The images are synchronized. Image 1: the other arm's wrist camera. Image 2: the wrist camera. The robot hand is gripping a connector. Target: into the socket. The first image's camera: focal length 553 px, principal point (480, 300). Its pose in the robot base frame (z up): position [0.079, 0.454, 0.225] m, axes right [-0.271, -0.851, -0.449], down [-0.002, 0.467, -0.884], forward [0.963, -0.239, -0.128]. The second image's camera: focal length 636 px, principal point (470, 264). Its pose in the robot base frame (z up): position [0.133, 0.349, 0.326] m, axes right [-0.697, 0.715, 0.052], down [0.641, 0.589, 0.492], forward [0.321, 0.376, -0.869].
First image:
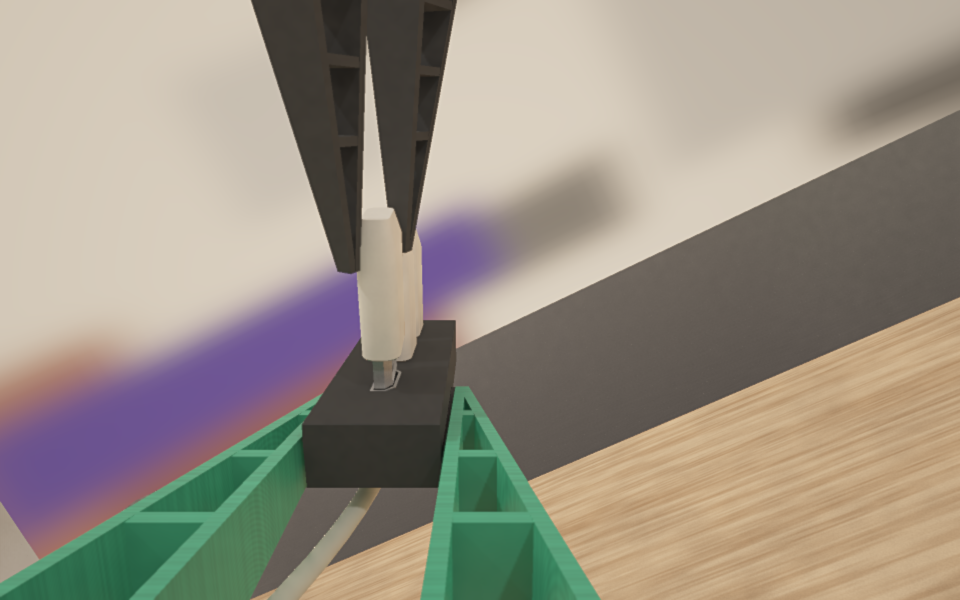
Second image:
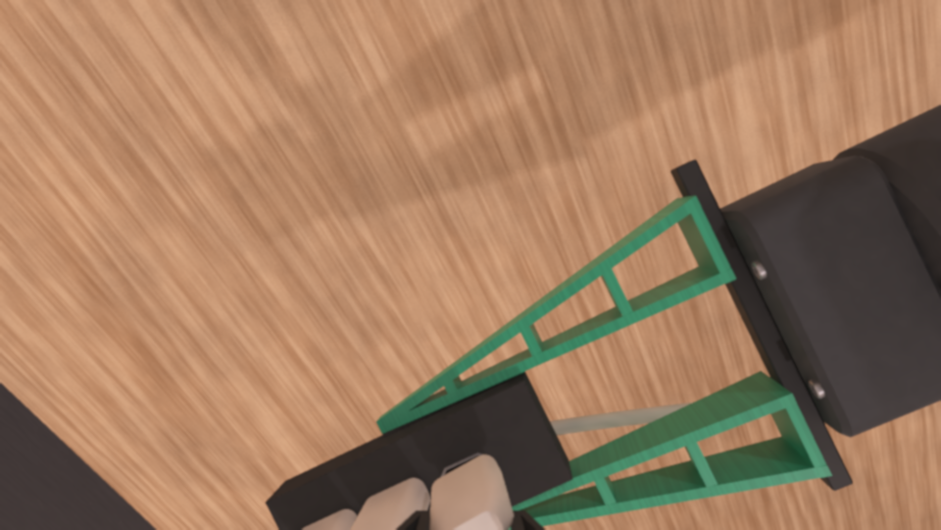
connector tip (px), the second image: (465, 472)
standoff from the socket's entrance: 1.0 mm
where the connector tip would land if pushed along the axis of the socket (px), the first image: (386, 379)
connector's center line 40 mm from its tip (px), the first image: (378, 229)
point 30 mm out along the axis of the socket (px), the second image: (455, 518)
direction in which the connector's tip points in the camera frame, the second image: [-0.04, 0.02, 1.00]
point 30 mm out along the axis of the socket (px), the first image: (382, 268)

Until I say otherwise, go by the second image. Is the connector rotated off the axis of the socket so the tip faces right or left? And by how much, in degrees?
left, 6°

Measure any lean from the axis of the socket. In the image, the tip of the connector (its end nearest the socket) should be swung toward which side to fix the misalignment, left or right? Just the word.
right
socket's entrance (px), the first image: (387, 379)

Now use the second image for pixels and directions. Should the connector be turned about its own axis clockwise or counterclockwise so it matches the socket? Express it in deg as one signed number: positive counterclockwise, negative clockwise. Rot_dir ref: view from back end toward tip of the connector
-2

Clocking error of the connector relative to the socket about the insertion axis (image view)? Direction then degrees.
CCW 2 deg
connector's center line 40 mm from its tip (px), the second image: (471, 529)
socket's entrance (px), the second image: (466, 470)

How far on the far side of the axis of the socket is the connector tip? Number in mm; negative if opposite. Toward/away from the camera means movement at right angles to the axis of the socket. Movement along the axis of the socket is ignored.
+0.1
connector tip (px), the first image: (386, 375)
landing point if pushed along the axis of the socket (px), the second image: (466, 470)
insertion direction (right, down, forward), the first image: [0.00, 0.97, 0.24]
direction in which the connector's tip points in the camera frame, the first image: [-0.02, 0.93, 0.37]

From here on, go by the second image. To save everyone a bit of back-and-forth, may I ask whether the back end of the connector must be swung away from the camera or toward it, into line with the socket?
Away
